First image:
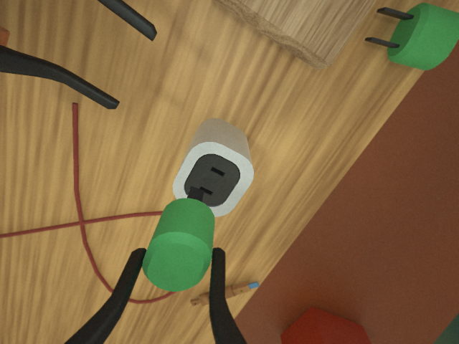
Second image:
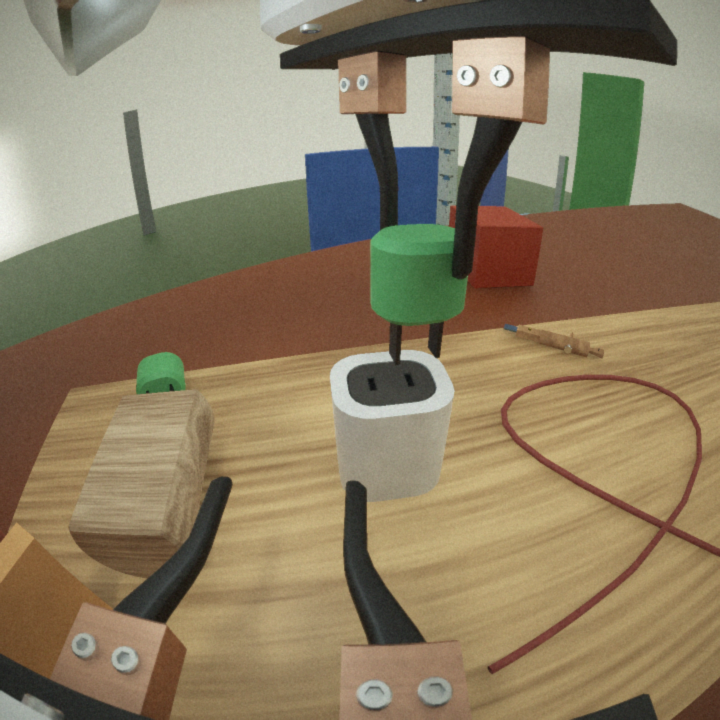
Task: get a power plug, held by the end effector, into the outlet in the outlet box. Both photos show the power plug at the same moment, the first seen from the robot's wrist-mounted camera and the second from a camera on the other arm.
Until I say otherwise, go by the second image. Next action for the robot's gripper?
Roll the power plug 6 degrees clockwise, as seen from its back end. Shift the power plug 7.0 mm left and 4.5 mm to the far side. Then slide it straight in.

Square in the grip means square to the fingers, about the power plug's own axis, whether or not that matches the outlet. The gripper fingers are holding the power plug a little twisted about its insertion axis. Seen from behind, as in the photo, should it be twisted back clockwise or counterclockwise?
Counterclockwise

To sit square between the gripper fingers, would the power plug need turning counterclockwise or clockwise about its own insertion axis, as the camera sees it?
Counterclockwise
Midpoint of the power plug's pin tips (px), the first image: (192,200)
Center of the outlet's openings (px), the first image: (211,181)
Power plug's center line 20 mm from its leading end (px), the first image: (185,229)
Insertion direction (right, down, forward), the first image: [0.00, -0.45, 0.89]
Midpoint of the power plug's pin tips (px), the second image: (414,356)
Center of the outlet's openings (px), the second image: (391,381)
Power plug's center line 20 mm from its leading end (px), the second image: (418,297)
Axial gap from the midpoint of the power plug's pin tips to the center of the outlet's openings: 13.5 mm
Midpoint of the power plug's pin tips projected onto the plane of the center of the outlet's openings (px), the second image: (412,391)
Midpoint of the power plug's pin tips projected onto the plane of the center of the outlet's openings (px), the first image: (195,185)

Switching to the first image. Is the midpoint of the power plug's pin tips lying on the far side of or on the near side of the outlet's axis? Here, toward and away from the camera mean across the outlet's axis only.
Far side

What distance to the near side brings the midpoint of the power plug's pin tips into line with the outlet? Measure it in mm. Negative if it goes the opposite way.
3.6
